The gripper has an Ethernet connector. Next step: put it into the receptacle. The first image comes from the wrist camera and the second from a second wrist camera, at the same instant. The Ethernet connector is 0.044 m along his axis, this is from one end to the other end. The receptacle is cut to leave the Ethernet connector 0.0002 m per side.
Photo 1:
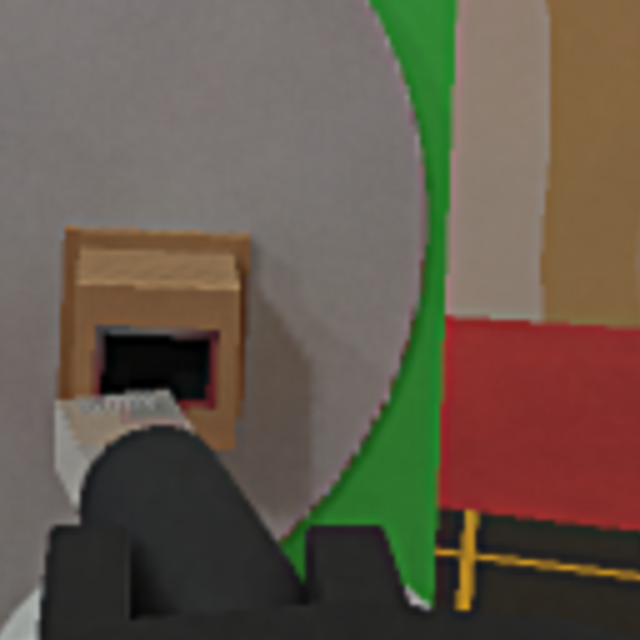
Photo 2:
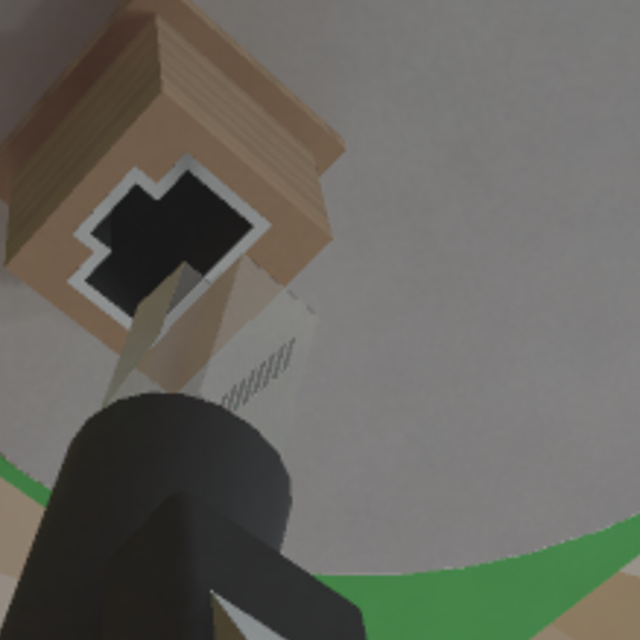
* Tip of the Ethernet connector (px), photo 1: [110, 426]
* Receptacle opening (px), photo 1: [155, 366]
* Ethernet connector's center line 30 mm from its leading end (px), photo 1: [198, 578]
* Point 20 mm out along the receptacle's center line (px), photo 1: [158, 429]
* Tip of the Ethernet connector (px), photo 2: [224, 332]
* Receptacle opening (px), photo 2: [168, 253]
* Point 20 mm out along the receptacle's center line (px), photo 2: [178, 388]
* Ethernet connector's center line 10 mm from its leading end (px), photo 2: [195, 427]
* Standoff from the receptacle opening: 19.0 mm
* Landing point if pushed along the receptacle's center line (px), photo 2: [208, 207]
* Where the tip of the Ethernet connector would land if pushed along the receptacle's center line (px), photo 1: [112, 366]

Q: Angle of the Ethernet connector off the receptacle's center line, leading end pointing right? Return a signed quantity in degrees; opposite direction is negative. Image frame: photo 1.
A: -15

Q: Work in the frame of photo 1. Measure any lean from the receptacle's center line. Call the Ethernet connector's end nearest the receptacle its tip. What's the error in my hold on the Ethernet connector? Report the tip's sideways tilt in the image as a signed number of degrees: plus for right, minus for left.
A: -15°

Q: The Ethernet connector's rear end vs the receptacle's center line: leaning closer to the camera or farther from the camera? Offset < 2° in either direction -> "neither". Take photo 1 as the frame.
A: Farther

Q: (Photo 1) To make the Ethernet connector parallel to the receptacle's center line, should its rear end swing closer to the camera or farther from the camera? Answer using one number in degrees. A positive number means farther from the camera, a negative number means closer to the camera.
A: -6

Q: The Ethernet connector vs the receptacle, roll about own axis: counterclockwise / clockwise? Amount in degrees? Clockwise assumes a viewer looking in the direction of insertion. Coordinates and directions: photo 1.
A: Counterclockwise, 2°

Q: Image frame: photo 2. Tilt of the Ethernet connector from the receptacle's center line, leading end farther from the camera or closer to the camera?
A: Closer

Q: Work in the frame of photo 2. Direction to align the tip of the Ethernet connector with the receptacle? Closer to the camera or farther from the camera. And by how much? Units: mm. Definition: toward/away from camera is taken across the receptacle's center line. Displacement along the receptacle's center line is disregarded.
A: Farther, 3.3 mm

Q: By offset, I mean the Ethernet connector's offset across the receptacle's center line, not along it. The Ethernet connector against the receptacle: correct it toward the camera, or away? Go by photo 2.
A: away
